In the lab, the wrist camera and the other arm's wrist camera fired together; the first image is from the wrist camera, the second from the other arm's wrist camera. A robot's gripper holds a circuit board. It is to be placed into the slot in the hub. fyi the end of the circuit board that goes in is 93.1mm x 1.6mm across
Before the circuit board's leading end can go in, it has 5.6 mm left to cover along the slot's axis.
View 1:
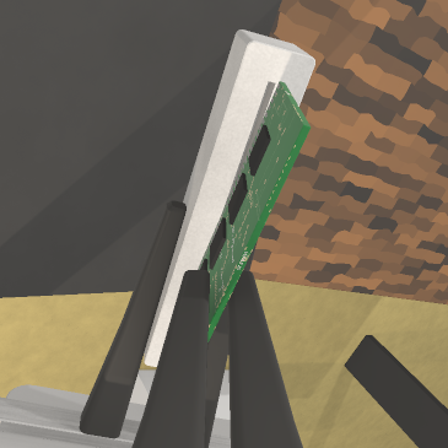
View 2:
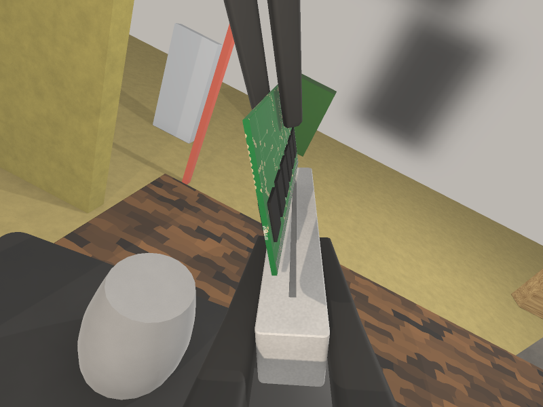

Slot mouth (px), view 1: [220, 227]
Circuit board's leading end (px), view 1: [217, 229]
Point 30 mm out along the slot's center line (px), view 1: [233, 281]
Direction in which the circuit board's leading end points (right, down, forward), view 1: [0.09, -0.41, 0.91]
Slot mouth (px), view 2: [294, 215]
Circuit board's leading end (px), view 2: [289, 201]
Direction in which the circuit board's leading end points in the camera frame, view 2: [0.15, 0.88, 0.46]
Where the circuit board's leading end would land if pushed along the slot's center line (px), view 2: [289, 213]
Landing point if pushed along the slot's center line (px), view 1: [215, 220]

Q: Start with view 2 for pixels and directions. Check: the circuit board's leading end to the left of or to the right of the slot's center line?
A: Left

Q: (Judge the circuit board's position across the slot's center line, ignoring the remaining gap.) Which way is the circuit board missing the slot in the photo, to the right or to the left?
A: It's missing it to the left.

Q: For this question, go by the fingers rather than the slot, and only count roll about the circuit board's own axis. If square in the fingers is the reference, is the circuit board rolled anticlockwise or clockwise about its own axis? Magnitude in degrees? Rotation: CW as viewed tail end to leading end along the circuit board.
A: 21° clockwise

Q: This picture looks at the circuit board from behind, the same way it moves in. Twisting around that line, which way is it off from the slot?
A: Clockwise.

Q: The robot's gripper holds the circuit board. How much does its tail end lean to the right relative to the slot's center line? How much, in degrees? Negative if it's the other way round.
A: -7

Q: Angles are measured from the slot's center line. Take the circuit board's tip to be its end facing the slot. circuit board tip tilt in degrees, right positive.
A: 7

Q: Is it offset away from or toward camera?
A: Away

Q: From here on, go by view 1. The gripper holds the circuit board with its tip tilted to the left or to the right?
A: The tip is tilted to the right.
